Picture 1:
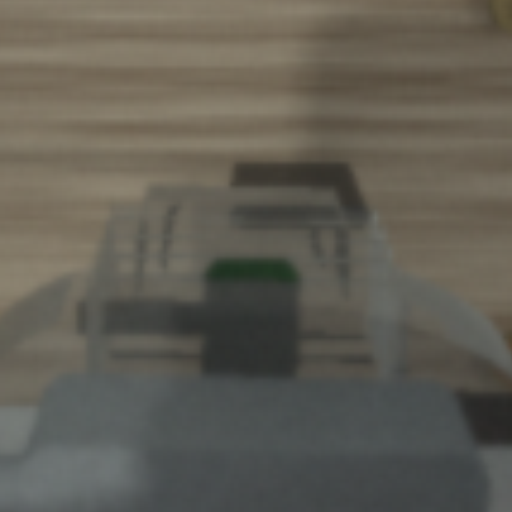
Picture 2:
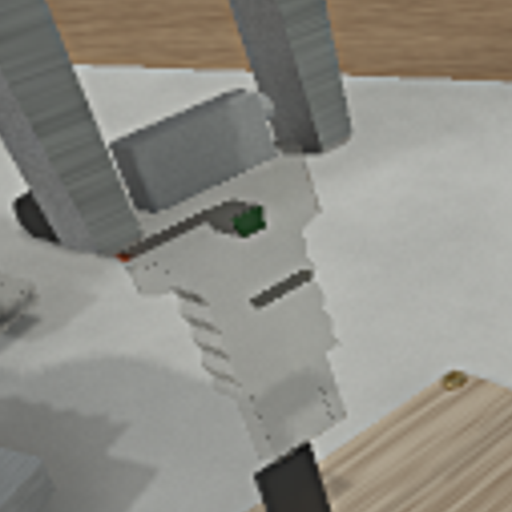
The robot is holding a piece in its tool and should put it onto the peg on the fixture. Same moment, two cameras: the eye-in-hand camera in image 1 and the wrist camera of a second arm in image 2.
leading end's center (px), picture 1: (240,219)
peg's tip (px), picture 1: (299,217)
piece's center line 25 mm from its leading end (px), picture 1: (244,309)
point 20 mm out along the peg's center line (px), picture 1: (308,267)
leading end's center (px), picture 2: (302,435)
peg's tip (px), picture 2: (282,459)
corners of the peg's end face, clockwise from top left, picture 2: (251,475), (305,439), (312,443), (259,479)
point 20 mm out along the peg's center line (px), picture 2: (251,366)
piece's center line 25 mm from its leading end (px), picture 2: (258,315)
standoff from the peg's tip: 2 mm
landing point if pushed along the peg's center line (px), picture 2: (305,444)
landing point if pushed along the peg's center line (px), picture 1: (240,215)
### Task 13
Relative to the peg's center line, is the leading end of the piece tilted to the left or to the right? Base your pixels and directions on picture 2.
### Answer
right
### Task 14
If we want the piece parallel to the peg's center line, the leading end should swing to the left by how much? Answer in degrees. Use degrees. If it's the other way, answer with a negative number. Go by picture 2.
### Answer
3
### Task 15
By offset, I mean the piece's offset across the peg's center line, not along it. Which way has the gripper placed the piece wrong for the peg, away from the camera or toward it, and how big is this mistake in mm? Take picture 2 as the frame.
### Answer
Away from the camera, 2 mm.
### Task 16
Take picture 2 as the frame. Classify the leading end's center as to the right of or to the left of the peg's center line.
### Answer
right
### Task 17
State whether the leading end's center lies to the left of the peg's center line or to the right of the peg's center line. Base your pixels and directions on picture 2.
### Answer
right
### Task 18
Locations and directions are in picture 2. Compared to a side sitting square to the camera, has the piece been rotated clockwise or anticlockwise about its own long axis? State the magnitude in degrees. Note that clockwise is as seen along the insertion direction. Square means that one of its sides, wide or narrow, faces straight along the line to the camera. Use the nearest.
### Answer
anticlockwise, 27°
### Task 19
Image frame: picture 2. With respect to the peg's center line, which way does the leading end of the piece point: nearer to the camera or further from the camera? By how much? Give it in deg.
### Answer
nearer, 3°
